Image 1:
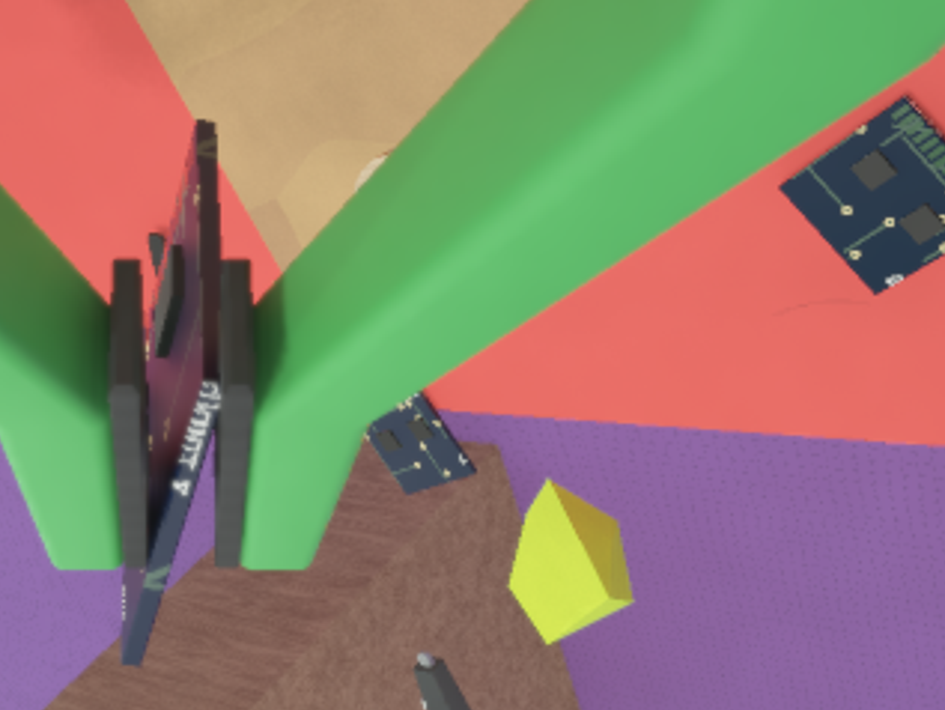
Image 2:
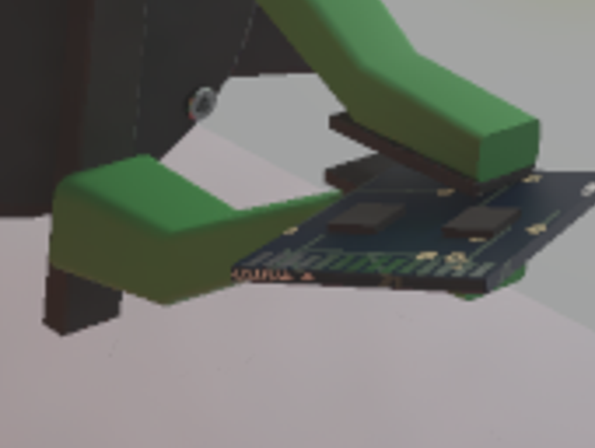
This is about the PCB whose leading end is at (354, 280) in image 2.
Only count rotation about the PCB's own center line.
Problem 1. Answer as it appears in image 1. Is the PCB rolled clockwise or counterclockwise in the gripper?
Clockwise
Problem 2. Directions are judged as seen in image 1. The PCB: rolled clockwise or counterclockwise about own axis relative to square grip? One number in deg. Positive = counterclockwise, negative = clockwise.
-12
